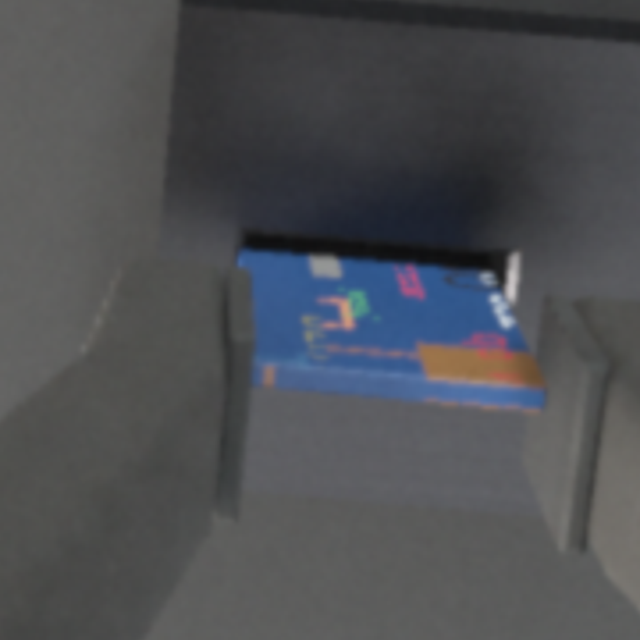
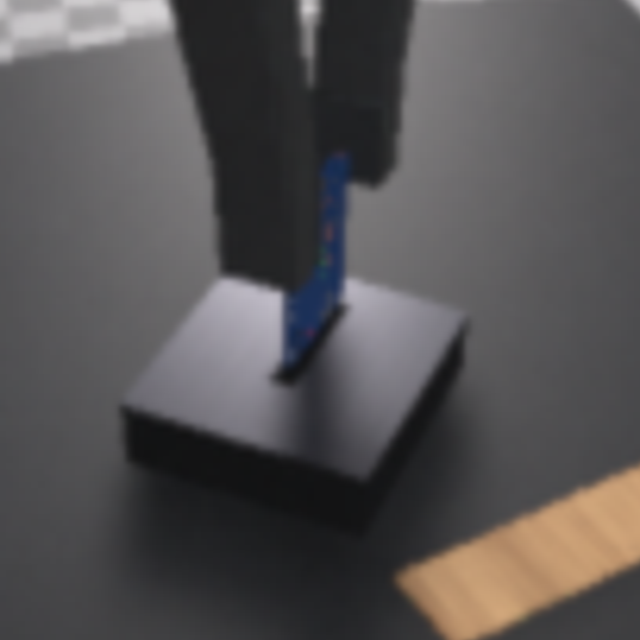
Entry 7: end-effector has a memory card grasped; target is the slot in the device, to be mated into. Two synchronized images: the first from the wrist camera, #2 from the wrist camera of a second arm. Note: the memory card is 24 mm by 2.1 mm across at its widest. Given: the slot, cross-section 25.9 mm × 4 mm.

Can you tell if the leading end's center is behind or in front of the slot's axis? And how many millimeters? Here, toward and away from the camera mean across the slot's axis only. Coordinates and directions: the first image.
0 mm
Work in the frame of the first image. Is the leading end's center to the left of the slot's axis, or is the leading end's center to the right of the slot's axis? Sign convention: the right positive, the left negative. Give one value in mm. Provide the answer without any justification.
-1
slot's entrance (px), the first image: [375, 265]
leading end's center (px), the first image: [364, 271]
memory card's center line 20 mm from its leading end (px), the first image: [382, 338]
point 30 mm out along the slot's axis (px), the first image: [406, 370]
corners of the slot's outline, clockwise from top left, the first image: [243, 234], [512, 257], [507, 297], [240, 274]
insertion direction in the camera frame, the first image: [0.03, -0.21, 0.98]
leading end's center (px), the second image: [313, 327]
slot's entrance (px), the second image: [310, 341]
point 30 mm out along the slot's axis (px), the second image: [312, 209]
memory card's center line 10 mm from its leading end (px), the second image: [314, 284]
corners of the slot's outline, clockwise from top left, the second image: [328, 300], [347, 306], [291, 385], [271, 379]
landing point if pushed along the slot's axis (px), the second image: [313, 337]
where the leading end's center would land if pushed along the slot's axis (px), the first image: [362, 264]
